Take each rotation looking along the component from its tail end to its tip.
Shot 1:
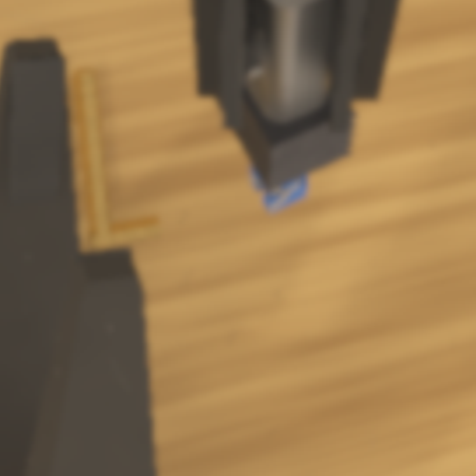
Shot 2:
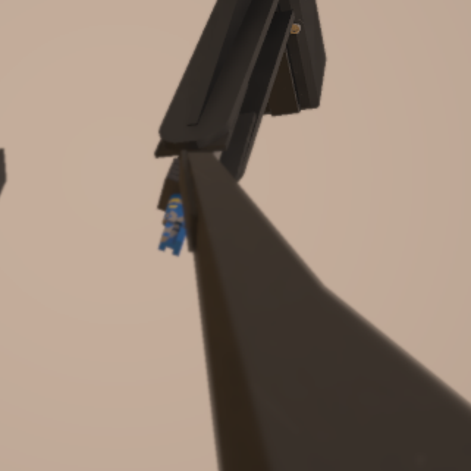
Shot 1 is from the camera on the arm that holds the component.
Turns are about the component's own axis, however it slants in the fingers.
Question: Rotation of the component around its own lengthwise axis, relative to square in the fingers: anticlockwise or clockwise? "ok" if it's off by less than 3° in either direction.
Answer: anticlockwise

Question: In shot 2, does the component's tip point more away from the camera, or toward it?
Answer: toward
